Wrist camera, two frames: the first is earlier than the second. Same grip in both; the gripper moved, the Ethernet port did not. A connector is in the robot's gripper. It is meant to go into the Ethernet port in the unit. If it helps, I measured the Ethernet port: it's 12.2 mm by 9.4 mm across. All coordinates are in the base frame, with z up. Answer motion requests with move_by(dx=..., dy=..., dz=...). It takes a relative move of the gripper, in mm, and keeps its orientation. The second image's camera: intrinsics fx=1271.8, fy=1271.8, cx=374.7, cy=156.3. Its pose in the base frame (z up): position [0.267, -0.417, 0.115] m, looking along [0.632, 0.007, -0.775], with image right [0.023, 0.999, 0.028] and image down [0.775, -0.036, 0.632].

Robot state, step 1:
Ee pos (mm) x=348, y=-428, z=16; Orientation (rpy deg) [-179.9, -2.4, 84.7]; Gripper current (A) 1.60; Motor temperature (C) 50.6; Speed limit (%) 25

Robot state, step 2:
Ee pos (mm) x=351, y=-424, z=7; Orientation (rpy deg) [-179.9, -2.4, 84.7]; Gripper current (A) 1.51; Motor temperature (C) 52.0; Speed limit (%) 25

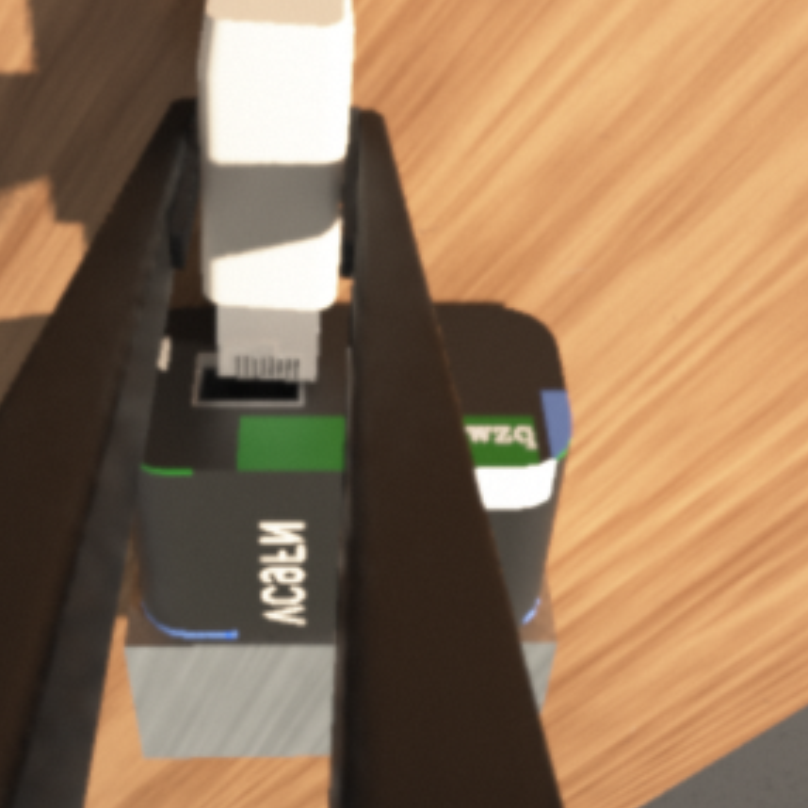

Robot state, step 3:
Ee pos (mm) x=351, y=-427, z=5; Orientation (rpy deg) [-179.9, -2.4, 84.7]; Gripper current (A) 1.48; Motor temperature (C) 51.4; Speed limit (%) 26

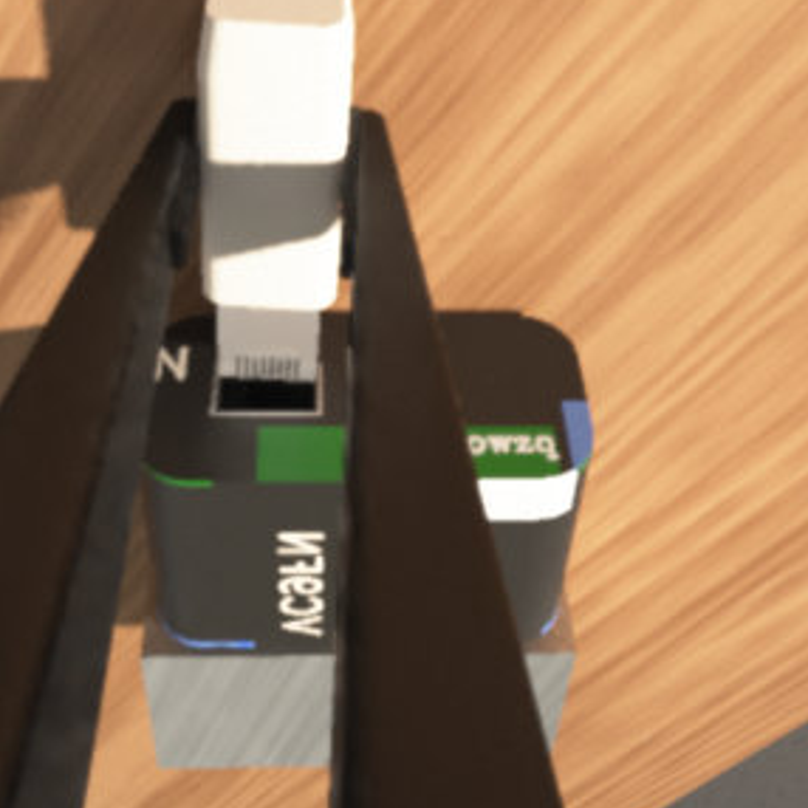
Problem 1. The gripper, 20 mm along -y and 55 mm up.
move_by(dx=0, dy=-20, dz=55)
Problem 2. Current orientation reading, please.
[-179.9, -2.4, 84.7]
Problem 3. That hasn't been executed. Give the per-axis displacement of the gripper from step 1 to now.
x=3, y=1, z=-11
